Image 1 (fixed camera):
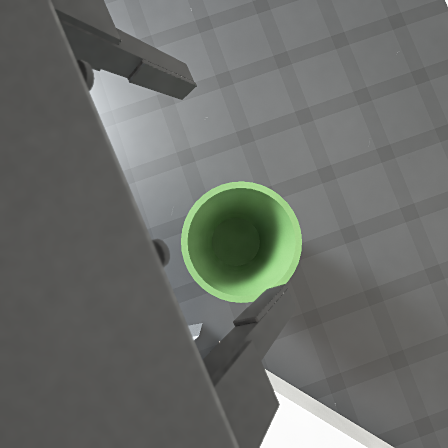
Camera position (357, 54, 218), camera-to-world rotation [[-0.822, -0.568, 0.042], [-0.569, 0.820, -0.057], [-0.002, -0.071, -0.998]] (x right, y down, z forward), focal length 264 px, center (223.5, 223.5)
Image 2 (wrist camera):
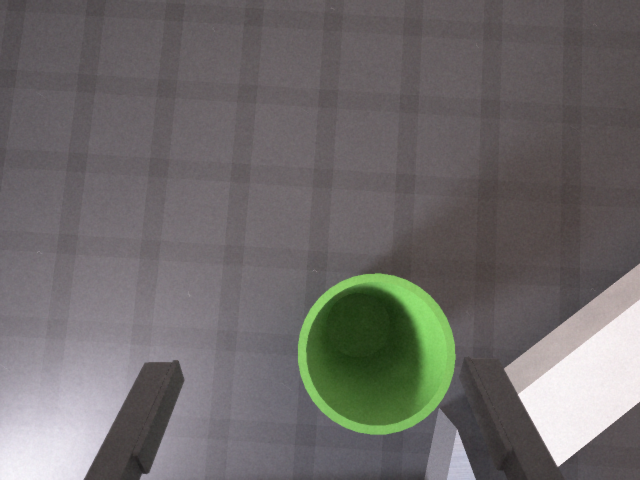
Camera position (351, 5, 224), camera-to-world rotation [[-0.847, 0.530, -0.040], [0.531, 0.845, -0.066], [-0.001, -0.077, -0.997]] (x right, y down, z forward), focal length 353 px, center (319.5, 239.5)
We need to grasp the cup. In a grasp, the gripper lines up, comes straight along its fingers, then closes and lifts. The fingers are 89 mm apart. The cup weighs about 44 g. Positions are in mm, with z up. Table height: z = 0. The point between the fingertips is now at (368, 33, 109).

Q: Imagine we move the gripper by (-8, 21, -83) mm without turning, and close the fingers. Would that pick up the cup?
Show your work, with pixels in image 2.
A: Open fingertips: (272, 351) and (433, 349)
Their height above the table: 25 mm
Way in: clear.
The fingers overlap it by 43 mm from their tips.
Width at the pads: 49 mm
Once gripped, the pads press on it about 20° from head-on.
Weight: about 44 g
Center of mass: (364, 334)
The pads can hold that.
Answer: Yes.
